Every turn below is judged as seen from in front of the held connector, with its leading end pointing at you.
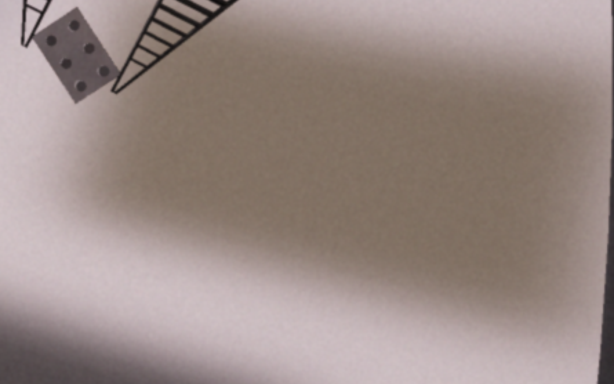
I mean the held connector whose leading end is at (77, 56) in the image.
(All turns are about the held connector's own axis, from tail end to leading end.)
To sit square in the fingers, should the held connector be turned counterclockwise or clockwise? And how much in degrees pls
Counterclockwise, 29°
